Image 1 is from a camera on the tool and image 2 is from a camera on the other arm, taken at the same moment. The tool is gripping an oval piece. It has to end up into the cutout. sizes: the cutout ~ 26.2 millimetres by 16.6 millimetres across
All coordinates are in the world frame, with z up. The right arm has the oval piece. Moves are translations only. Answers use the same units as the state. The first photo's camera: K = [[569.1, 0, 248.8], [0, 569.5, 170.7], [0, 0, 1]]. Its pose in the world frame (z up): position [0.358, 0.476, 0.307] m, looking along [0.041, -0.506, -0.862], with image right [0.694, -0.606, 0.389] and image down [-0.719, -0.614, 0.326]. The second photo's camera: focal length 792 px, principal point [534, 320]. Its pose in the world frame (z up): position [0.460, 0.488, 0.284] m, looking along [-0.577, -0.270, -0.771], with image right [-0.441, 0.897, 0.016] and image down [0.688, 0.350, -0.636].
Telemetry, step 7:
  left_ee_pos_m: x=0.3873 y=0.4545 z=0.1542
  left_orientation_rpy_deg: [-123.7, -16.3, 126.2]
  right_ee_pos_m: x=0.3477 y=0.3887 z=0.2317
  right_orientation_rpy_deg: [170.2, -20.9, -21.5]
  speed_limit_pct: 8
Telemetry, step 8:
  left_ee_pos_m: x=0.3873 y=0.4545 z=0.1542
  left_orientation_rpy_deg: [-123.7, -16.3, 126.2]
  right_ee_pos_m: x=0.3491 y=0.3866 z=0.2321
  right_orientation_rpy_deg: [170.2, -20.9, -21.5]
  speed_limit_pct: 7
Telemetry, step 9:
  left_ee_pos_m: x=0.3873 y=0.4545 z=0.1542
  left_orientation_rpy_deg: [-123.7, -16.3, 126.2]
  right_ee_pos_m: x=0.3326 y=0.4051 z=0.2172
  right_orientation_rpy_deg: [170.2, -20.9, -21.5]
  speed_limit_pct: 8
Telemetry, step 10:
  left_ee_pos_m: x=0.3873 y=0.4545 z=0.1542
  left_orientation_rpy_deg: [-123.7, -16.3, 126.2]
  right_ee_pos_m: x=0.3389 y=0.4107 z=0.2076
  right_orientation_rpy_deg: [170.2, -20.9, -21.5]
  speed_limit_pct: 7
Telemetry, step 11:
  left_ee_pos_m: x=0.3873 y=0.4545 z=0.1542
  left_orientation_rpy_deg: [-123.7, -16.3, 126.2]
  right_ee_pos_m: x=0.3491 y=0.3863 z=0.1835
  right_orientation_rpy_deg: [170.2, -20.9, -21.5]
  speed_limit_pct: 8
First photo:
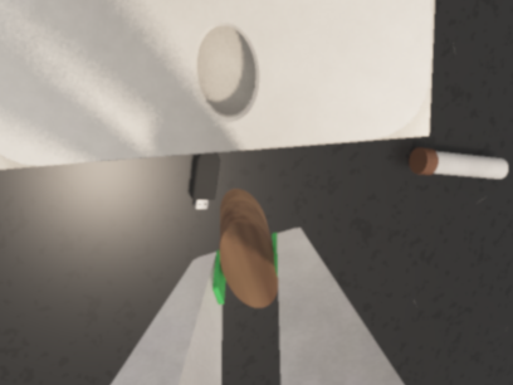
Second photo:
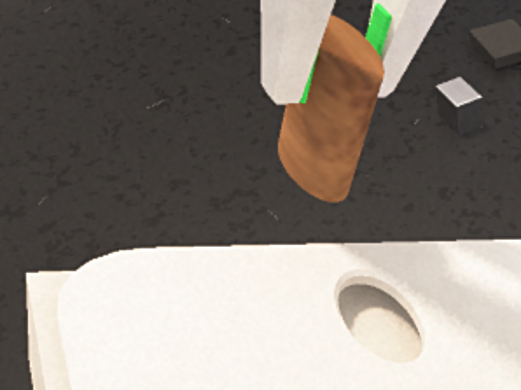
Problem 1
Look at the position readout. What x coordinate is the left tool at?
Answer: 0.3873

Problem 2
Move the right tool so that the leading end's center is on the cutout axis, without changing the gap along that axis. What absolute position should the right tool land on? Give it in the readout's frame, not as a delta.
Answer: x=0.3747 y=0.4233 z=0.1830

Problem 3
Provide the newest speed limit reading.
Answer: 8%

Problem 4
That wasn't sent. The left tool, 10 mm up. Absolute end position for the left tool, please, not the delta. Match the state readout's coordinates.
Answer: x=0.3873 y=0.4545 z=0.1642
